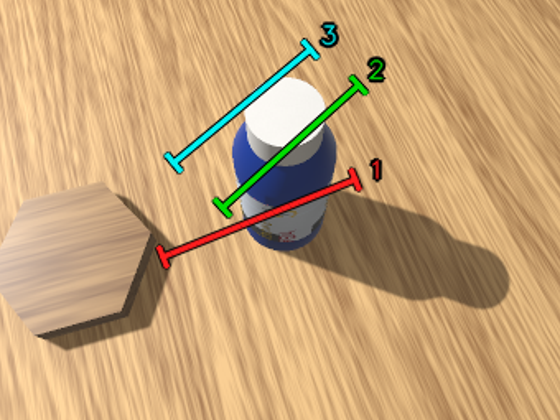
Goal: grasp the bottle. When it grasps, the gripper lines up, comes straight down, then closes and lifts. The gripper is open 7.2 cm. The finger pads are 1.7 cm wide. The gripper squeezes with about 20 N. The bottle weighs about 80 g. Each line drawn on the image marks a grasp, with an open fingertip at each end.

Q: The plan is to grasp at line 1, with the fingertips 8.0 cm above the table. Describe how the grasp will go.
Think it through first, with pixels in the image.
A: Open fingertips: (162, 256) and (355, 179)
Way in: clear.
Between the pads: nothing. They close 0.3 cm to the side of it.
Answer: The fingers miss it, and close on air.
